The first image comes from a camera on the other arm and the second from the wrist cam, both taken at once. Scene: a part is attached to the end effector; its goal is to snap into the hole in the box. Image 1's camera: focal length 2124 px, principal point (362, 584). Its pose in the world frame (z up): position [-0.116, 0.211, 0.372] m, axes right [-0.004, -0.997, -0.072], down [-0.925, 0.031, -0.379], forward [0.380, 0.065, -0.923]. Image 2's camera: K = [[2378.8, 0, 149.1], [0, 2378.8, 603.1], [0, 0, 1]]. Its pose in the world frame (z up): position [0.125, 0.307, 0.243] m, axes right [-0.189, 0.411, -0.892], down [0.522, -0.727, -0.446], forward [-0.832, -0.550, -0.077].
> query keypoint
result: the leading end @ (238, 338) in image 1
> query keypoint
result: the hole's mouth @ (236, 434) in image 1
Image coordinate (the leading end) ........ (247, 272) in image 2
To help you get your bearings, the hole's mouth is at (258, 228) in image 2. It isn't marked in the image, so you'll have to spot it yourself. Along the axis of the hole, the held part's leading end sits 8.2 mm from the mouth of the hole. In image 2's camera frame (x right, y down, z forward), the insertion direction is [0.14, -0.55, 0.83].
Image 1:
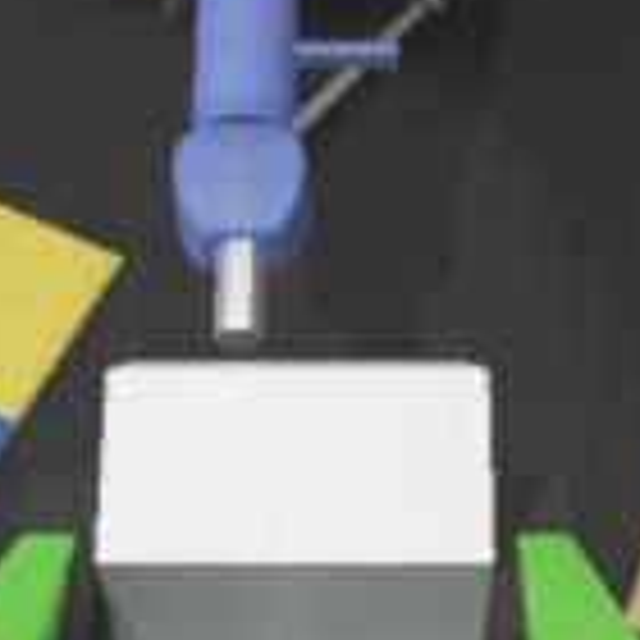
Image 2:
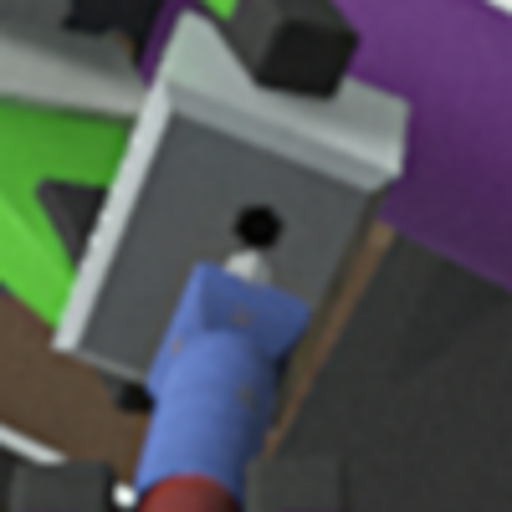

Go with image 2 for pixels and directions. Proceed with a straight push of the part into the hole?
Yes. It's lined up and straight, so push it straight in.
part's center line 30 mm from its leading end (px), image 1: (247, 19)
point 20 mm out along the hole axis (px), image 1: (242, 206)
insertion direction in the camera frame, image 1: [0.00, 0.90, -0.43]
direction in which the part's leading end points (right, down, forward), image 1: [0.00, 0.90, -0.43]
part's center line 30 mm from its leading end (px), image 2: (200, 472)
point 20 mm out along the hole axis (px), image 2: (230, 345)
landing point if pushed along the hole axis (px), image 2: (258, 227)
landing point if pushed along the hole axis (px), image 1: (235, 434)
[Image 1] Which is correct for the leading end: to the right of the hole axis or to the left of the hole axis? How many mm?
0 mm
